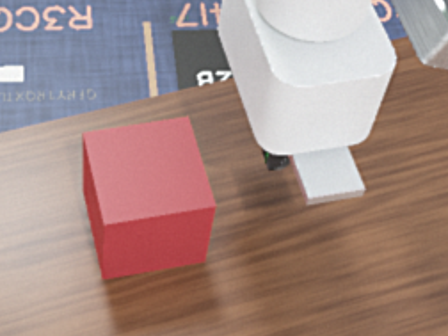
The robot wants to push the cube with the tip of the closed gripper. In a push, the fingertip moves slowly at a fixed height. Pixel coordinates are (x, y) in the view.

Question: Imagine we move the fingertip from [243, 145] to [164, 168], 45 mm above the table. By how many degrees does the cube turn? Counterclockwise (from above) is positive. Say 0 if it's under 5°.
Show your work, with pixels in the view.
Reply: In the view, it goes mostly left.
The center of mass is at [145, 198]. Projected to the push's height, it's at [147, 173].
The push's line passes through the center of mass.
Pushing left, through the center of mass, slides it with almost no turn.
Answer: 0
